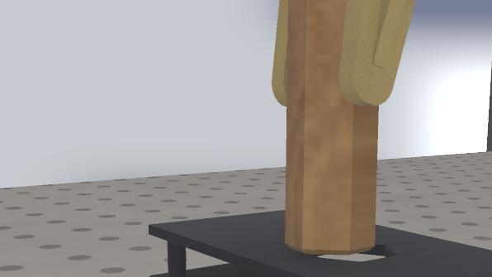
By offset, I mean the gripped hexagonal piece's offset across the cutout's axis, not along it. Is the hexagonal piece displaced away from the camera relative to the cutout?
No
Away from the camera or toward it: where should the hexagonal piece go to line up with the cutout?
Away from it
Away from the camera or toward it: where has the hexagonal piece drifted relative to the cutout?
Toward it
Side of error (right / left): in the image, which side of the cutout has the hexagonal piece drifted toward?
Left
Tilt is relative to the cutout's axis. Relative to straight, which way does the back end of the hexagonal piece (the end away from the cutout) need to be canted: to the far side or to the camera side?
Camera side
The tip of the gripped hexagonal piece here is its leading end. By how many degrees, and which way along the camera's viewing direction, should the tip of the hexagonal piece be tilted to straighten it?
4° away from the camera
